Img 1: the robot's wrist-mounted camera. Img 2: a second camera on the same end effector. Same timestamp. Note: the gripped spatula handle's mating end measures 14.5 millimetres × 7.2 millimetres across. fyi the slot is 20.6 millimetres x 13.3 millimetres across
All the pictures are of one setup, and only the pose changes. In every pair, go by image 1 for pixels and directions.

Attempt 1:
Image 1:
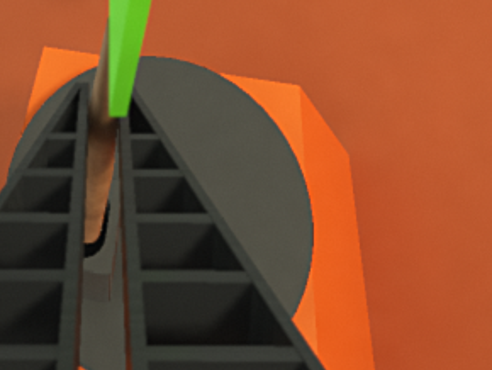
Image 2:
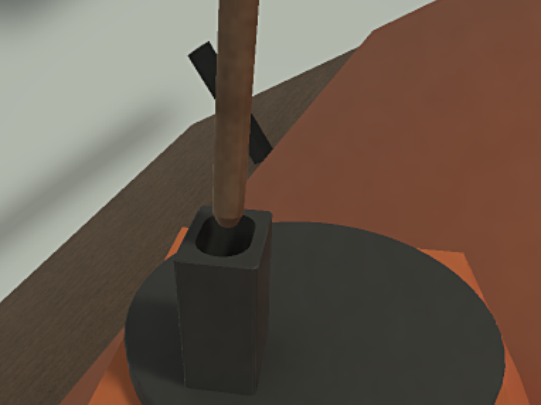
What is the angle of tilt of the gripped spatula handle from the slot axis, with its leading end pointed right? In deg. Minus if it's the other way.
-4

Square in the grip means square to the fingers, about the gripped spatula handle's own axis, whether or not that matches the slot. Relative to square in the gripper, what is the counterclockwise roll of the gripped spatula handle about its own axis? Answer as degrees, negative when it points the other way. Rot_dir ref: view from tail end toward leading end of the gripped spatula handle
0

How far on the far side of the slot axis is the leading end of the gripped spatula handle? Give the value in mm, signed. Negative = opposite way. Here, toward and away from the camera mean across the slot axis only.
-1.3

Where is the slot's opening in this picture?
[86, 219]

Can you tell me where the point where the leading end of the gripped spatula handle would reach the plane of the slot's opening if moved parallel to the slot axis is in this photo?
[88, 224]

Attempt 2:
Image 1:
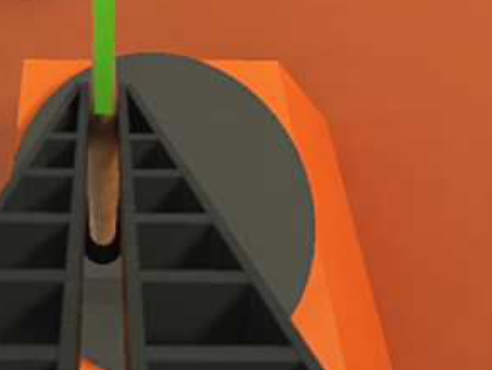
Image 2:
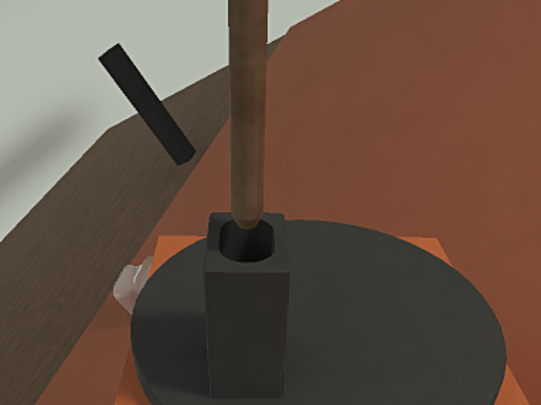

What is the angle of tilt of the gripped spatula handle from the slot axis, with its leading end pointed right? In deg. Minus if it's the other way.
0

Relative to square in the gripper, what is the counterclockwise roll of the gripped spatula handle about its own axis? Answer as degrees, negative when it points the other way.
0

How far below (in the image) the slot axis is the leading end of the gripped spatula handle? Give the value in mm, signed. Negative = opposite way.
0.0

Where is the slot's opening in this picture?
[102, 226]

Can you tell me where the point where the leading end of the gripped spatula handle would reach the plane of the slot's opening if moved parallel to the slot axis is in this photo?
[102, 226]
